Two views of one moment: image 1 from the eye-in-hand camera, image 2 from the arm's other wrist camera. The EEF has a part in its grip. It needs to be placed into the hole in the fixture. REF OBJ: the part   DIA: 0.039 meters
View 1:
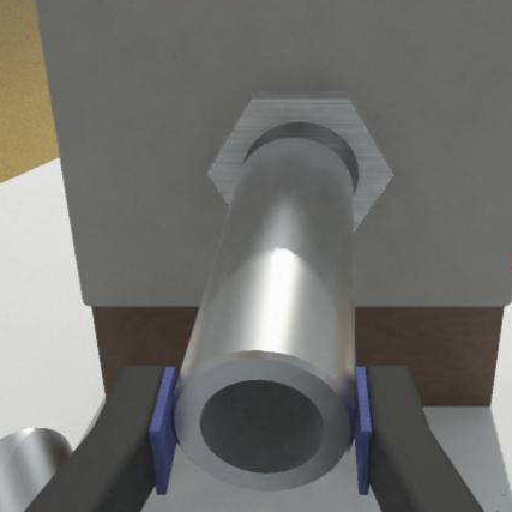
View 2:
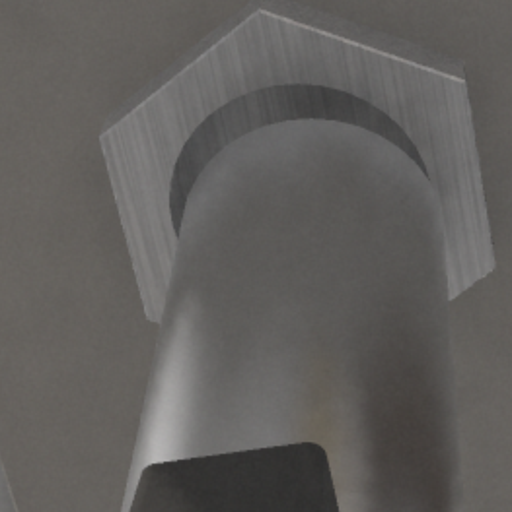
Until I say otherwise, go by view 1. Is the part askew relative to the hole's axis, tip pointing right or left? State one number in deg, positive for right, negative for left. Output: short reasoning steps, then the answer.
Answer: Tip at [295, 190]
50 mm back along its center line: [283, 276]
If it were straight, that would be at [291, 276]
The difference has a component of 8.8 px left
At about 3.65 px/mm, that's 8.8 / 3.65 = 2.4 mm
Its back end leans asin(2.4 / 50) = 3° that way, so its tip points right
Final answer: 3
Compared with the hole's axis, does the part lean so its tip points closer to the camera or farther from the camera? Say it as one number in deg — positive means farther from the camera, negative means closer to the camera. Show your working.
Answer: If it were straight, the part would be seen about 28° from end-on
It's seen about 28° from end-on
Its back end leans 28 - 28 = 0°
Final answer: 0
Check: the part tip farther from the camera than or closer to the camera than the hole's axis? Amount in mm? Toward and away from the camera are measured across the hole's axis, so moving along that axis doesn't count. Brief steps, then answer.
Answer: View 1: tip at [295, 190], hole at [300, 175]
View 2: tip at [313, 236], hole at [300, 205]
Let g be the gap along the axis, d the offset away from view 1's camera, and s the offset to the right in view 1
s ≈ -1.7 mm
In view 1 it looks 5.1 mm out along the axis: 0.45 g + 0.89 d + 0.01 s = 5.1
In view 2 it looks 4.4 mm out along the axis: 0.45 g - 0.23 d - 0.87 s = 4.4
Solving: g = 7.5 mm, d = 2.0 mm
Final answer: 2.0 mm farther
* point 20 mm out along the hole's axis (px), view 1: [299, 204]
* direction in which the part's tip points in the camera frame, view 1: [0.05, -0.43, 0.90]
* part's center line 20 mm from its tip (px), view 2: [308, 308]
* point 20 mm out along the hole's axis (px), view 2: [293, 267]
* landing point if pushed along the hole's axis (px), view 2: [315, 213]
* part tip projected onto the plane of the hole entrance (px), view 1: [295, 180]
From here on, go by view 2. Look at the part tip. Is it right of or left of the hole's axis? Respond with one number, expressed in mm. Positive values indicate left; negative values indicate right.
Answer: -2.3
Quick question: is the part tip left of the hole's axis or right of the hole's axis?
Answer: right
